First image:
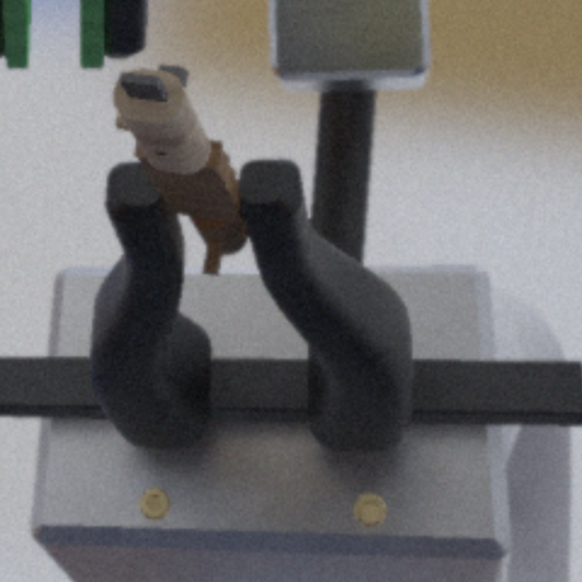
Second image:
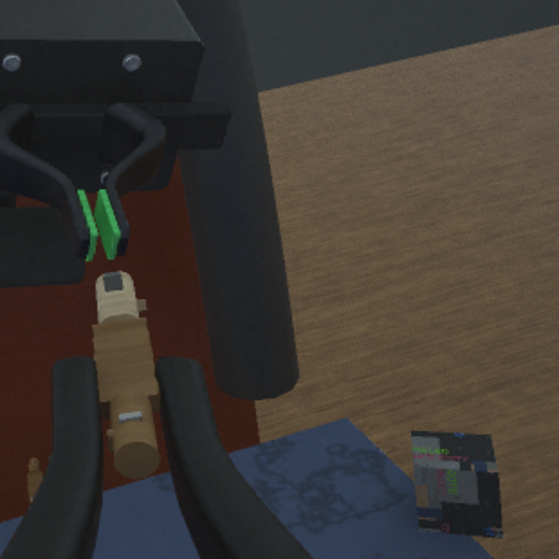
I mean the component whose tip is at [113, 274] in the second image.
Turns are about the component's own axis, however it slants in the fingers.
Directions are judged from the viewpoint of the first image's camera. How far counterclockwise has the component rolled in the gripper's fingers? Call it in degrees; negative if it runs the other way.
-10

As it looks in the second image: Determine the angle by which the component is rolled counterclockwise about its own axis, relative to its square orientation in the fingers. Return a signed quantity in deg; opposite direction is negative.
10
